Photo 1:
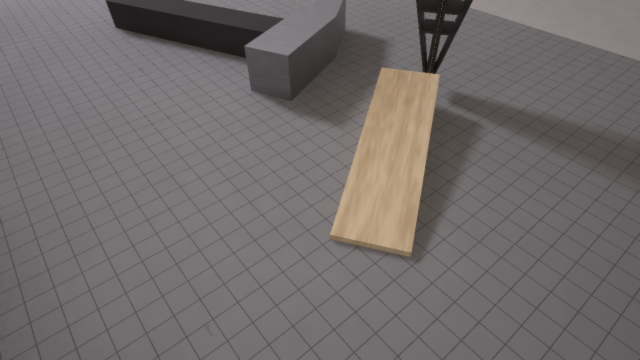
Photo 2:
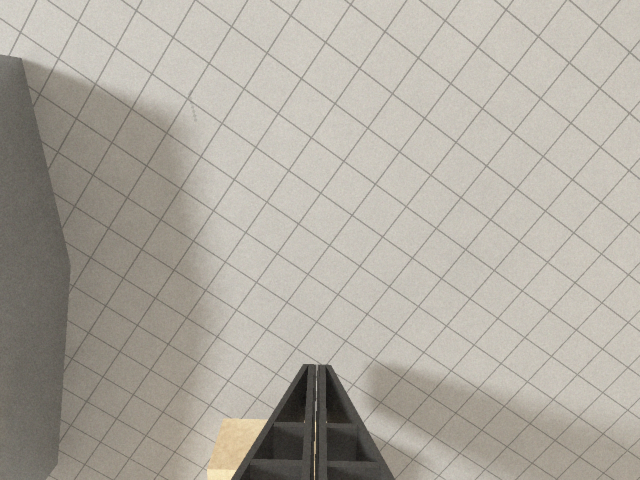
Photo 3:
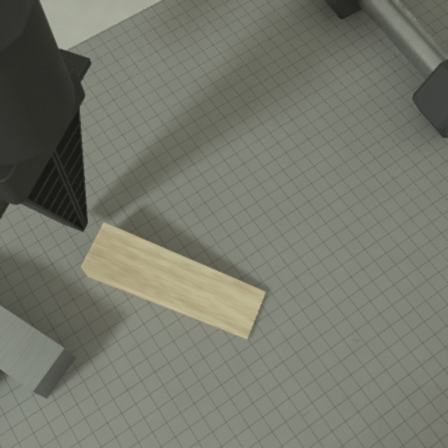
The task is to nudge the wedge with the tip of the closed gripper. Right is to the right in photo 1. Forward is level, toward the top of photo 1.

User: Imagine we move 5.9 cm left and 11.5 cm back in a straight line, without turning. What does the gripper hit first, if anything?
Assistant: The wedge
